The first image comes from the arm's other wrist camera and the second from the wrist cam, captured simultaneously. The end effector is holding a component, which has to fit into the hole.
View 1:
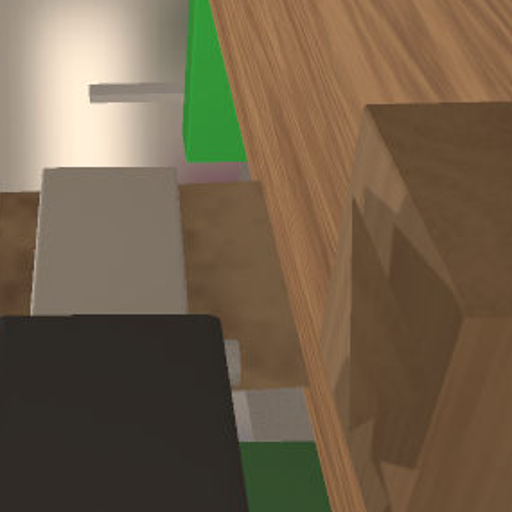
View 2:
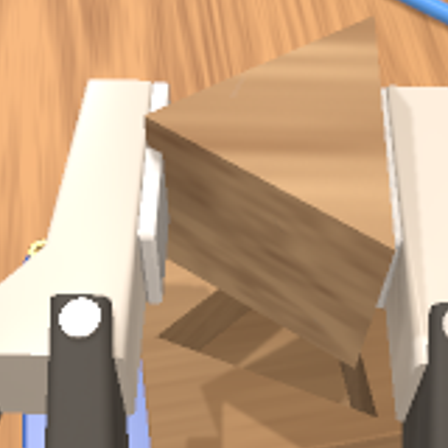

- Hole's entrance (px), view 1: (372, 334)

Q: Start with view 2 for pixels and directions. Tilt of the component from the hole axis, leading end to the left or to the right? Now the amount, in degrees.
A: Left, 1 deg

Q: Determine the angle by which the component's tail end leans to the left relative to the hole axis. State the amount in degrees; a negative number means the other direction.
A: -1

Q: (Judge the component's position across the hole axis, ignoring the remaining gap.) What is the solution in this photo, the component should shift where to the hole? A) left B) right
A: B

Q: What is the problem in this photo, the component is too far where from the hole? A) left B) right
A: A
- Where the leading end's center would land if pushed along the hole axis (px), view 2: (281, 294)
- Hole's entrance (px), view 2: (285, 315)
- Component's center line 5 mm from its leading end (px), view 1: (239, 317)

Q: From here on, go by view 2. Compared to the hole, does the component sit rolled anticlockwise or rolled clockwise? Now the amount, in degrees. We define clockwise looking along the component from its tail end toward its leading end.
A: Clockwise, 11 deg

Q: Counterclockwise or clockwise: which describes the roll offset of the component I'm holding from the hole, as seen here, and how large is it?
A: Clockwise, 11°.
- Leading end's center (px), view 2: (285, 257)
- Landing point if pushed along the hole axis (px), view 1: (365, 314)
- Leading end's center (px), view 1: (273, 315)

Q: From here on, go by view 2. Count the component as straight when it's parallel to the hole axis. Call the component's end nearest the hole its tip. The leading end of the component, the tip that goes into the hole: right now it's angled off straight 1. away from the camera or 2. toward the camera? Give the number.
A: 1
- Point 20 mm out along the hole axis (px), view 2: (291, 260)

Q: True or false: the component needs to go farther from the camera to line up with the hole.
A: False
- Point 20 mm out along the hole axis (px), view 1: (232, 336)

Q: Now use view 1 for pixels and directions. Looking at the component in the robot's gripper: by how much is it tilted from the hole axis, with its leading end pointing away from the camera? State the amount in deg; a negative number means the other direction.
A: +1

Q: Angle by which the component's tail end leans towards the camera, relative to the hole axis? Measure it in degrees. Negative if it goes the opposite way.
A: +1
